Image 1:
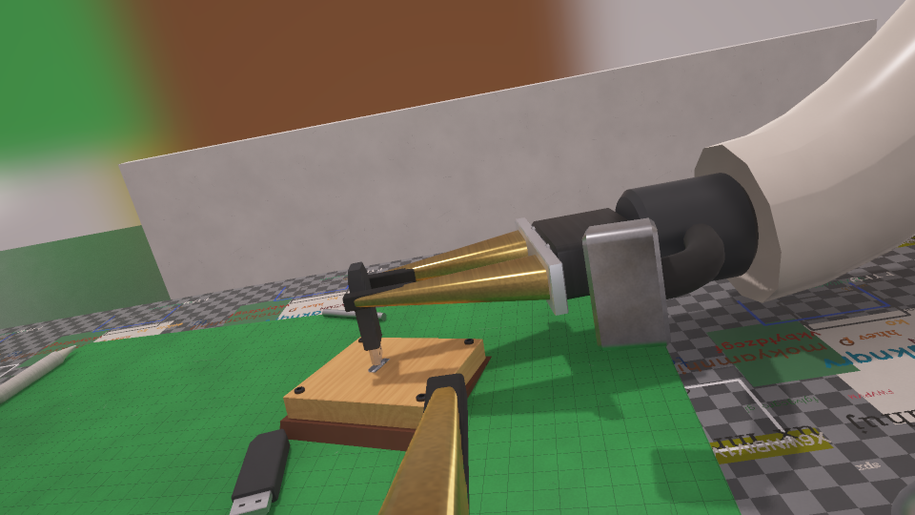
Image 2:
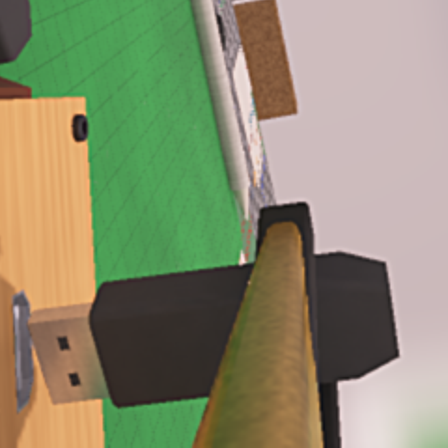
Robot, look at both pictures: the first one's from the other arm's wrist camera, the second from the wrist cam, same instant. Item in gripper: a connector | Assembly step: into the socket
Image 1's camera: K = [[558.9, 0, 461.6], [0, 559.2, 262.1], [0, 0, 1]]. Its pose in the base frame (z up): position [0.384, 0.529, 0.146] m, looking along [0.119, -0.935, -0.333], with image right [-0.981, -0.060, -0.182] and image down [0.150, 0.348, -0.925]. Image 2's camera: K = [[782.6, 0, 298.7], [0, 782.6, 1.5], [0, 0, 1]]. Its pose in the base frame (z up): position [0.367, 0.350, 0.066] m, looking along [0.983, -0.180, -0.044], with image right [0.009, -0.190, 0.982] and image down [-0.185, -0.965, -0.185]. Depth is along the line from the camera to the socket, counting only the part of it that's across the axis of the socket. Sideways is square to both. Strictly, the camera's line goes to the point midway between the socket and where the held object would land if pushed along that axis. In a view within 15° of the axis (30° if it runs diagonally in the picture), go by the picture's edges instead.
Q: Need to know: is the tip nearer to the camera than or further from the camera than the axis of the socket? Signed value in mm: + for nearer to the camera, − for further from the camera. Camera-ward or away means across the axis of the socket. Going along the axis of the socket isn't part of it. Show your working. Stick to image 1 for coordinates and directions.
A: Image 1: tip at x=377, y=359, socket at x=378, y=365
Image 2: tip at x=43, y=353, socket at x=23, y=347
Let g be the gap along the axis, d the offset away from image 1's camera, and s the offset to the right in image 1
s ≈ 0.3 mm
In image 1 it looks 2.9 mm out along the axis: 0.92 g + 0.39 d = 2.9
In image 2 it looks 0.9 mm across the axis (down is positive): 0.64 d + 0.77 s = 0.9
Solving: g = 2.7 mm, d = 1.0 mm
Final answer: -1.0

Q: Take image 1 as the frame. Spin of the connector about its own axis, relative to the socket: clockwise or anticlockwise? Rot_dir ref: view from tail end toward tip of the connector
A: anticlockwise

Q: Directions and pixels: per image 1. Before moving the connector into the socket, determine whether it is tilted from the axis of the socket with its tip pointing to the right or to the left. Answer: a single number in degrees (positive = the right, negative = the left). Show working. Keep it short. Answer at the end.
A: Tip at x=377, y=359
30 mm back along its center line: x=364, y=303
If it were straight, that would be at x=365, y=302
The difference has a component of 1.9 px to the left
At about 2.12 px/mm, that's 1.9 / 2.12 = 0.9 mm
Its tail end leans asin(0.9 / 30) = 2° that way, so its tip points to the right
Final answer: 2

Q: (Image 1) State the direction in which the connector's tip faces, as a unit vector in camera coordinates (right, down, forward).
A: [0.17, 0.94, 0.30]

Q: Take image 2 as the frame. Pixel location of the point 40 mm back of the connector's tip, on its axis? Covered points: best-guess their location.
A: x=327, y=317

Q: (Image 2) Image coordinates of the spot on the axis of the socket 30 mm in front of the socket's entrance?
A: x=236, y=332

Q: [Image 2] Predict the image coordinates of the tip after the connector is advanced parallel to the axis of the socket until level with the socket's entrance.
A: x=24, y=354

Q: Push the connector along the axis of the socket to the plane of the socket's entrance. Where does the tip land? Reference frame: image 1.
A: x=378, y=364

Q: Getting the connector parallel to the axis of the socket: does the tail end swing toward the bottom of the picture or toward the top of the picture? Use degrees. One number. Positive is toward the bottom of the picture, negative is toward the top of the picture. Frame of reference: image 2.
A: 3

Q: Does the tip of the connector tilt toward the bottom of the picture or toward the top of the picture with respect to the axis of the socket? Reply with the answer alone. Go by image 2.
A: down
